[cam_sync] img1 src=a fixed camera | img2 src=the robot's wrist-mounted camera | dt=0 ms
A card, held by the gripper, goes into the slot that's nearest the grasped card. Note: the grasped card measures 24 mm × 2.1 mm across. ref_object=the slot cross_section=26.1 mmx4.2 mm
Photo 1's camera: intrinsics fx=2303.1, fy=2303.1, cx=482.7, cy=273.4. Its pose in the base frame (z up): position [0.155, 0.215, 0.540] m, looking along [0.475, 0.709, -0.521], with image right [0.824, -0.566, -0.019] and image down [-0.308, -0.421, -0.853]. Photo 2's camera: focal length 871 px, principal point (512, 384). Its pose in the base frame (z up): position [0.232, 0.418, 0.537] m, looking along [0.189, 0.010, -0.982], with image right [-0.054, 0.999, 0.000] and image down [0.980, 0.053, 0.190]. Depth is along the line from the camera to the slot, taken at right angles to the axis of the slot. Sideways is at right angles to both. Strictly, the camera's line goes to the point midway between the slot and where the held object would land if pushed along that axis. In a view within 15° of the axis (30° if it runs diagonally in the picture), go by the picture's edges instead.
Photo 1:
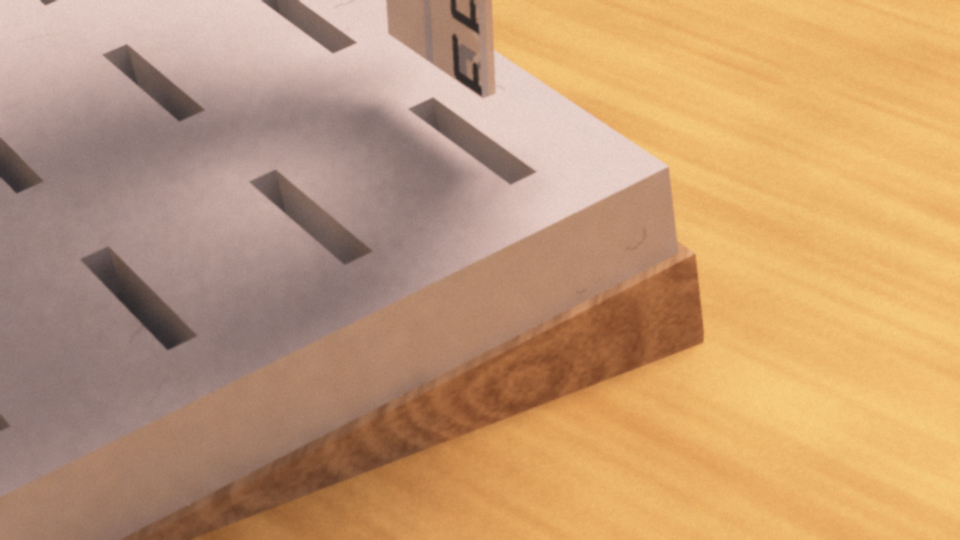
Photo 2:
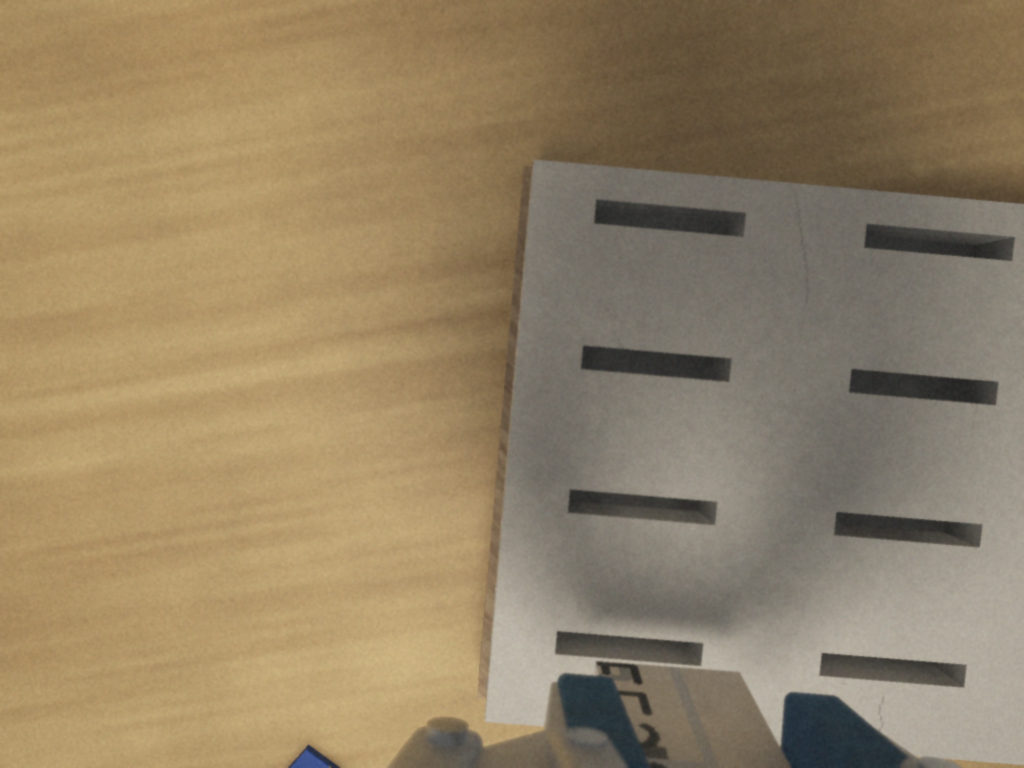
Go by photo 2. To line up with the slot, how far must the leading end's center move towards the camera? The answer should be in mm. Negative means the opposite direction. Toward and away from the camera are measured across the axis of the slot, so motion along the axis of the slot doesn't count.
2
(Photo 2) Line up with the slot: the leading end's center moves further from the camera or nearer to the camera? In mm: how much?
Nearer, 2 mm
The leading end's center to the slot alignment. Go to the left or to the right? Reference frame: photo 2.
Left
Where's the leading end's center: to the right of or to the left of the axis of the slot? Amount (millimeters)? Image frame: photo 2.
Right, 4 mm
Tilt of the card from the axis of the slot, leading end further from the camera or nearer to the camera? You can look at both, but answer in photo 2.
Nearer
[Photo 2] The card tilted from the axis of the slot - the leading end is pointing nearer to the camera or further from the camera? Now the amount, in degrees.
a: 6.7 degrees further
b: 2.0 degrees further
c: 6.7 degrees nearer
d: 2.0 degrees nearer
c
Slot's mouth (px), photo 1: (470, 139)
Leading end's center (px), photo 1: (440, 64)
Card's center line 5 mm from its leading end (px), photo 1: (438, 30)
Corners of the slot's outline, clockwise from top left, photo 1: (407, 108), (433, 97), (537, 172), (510, 184)
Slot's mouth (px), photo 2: (629, 648)
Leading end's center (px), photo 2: (666, 671)
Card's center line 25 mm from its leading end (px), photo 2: (700, 762)
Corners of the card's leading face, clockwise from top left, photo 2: (595, 660), (739, 671), (737, 682), (594, 671)
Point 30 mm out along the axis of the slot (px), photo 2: (660, 722)
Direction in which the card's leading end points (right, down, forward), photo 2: [-0.01, -0.17, 0.98]
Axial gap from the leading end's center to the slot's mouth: 10 mm
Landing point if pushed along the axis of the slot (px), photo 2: (656, 650)
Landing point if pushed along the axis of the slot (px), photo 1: (451, 125)
